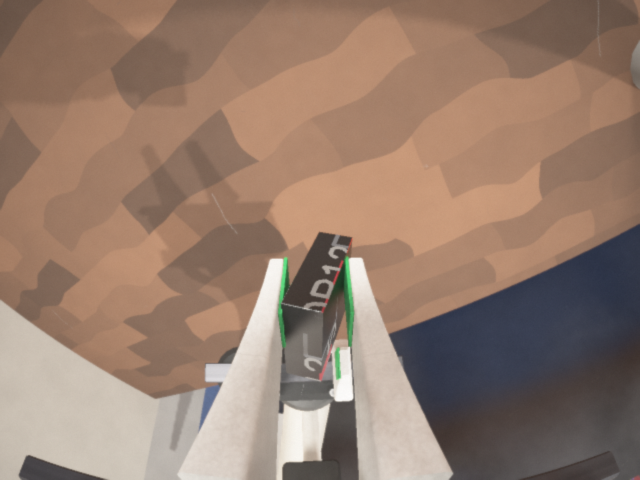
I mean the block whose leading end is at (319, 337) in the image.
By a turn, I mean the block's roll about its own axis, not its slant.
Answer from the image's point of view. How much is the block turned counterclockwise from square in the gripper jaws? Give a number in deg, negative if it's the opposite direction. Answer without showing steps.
-16
